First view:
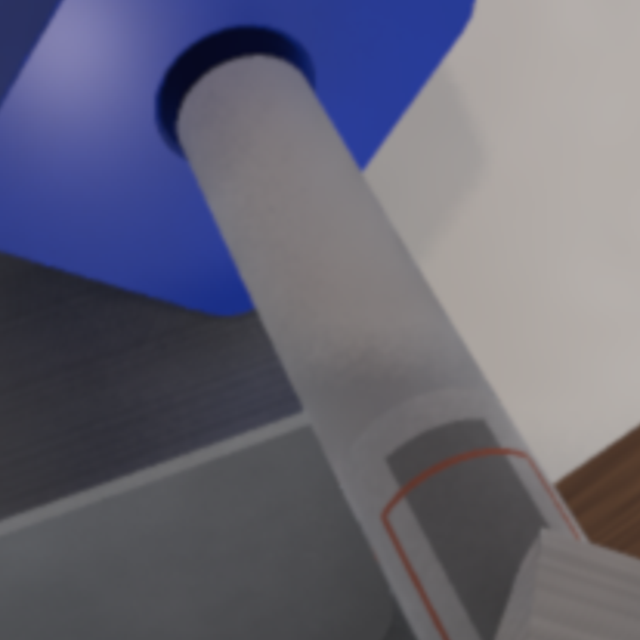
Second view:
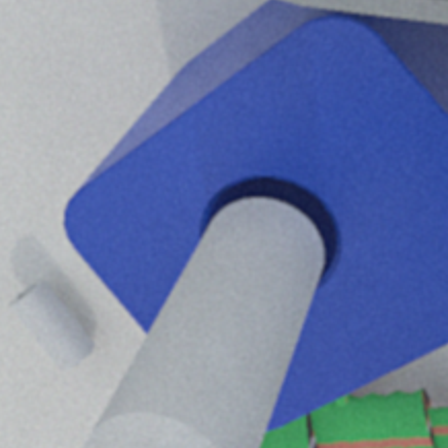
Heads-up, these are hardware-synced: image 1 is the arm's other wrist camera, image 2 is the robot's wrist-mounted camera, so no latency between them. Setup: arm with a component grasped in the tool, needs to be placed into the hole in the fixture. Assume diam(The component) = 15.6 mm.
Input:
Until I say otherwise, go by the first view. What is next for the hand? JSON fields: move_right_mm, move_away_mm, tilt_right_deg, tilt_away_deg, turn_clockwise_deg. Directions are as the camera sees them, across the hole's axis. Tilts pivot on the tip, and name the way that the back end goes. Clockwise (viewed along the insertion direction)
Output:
{"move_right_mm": 0.0, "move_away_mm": 0.0, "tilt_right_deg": 0, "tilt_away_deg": 0, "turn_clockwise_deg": 0}

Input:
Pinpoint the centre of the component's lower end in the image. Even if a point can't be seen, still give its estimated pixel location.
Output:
(243, 111)

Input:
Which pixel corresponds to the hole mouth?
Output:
(236, 97)

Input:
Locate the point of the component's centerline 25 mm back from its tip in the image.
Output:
(315, 249)

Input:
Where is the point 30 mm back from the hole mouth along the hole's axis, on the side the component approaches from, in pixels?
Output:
(322, 261)

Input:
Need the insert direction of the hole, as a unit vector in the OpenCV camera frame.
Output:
[-0.43, -0.59, 0.68]

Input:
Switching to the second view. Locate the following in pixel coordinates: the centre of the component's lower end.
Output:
(264, 248)

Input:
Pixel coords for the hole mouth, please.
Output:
(268, 239)

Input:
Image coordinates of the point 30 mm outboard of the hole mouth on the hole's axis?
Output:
(220, 345)

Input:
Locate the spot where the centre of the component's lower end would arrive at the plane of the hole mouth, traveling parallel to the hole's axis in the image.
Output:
(268, 239)

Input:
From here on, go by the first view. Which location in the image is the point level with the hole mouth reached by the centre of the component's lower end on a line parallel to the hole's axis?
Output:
(236, 97)
